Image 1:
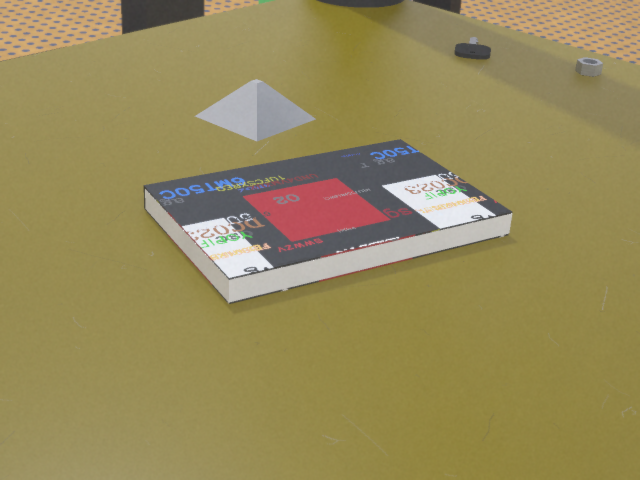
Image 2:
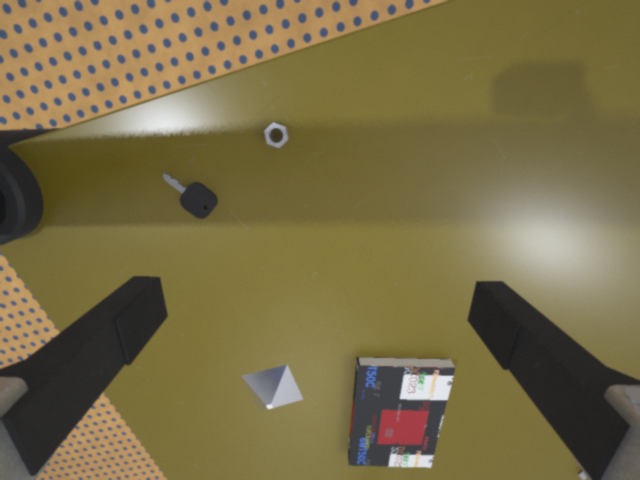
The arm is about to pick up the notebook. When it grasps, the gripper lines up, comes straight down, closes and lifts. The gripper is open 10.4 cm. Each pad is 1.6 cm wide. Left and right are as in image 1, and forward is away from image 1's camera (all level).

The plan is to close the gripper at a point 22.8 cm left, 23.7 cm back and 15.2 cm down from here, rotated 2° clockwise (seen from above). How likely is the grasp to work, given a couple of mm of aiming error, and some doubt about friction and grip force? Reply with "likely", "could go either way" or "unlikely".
likely
